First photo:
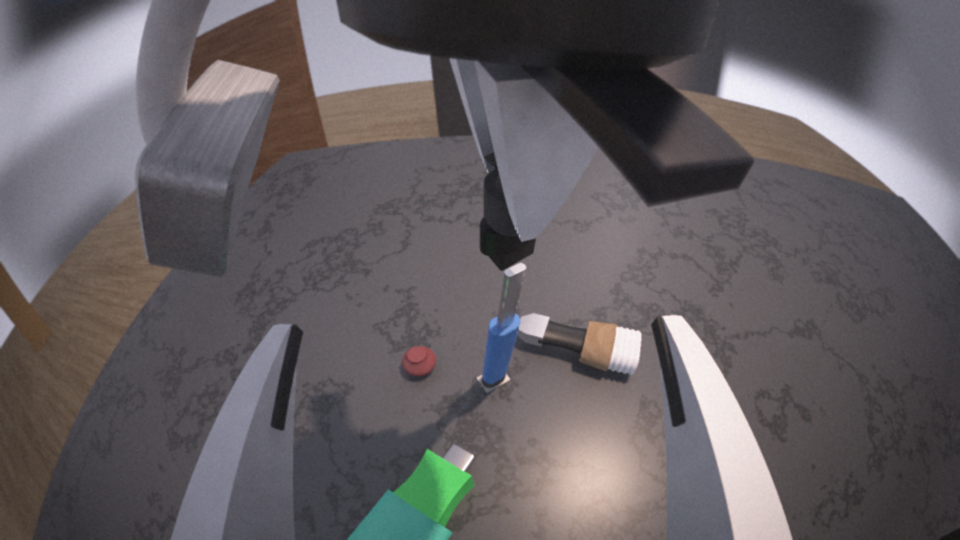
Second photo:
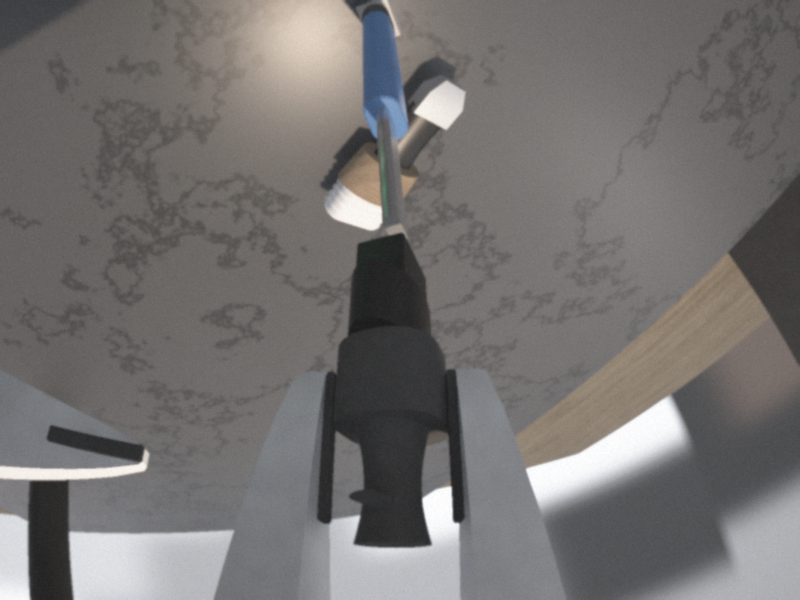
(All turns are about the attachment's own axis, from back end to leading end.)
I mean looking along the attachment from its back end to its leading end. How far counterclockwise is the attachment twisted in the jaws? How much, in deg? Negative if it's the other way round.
17.0
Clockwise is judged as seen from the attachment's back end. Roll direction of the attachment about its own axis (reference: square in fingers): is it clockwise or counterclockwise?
Counterclockwise
